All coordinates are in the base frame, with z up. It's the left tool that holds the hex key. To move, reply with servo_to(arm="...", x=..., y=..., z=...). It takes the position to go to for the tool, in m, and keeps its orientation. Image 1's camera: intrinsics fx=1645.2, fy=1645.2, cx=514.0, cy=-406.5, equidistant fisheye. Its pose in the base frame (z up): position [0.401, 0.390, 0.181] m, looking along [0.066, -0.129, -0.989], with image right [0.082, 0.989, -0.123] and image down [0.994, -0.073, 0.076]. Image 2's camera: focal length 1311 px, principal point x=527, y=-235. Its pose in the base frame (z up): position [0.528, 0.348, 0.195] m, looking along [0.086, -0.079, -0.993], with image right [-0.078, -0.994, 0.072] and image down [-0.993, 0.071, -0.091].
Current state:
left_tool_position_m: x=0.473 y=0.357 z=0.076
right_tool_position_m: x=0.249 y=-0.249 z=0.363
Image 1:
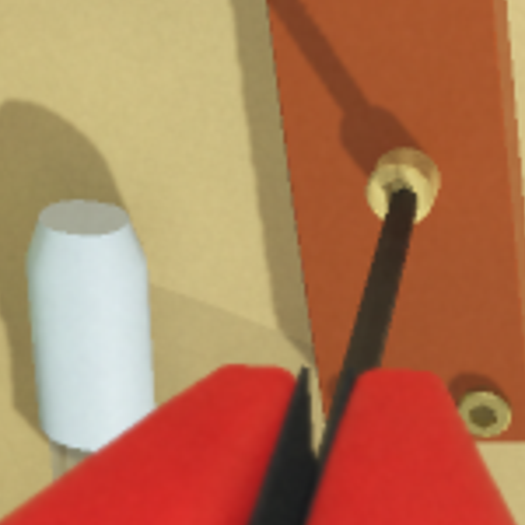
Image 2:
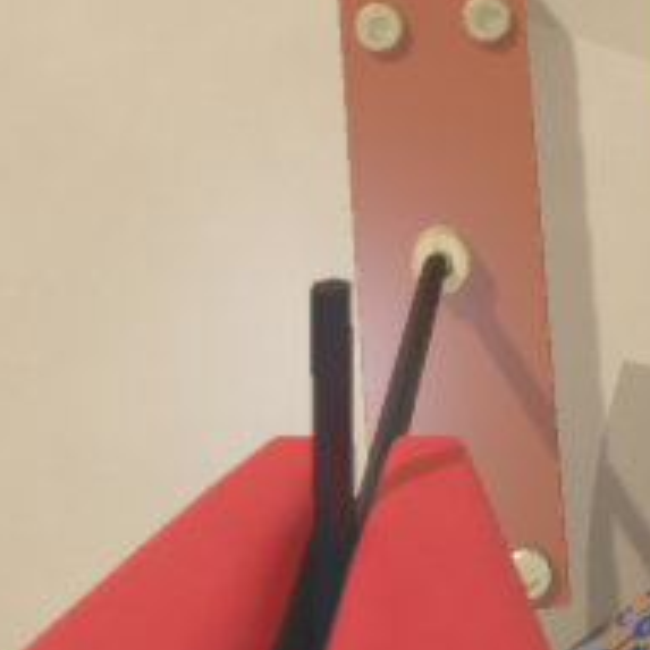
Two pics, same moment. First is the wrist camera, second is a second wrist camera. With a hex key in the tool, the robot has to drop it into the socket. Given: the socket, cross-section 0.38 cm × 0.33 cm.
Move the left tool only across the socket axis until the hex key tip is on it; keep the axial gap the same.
servo_to(arm="left", x=0.473, y=0.356, z=0.076)
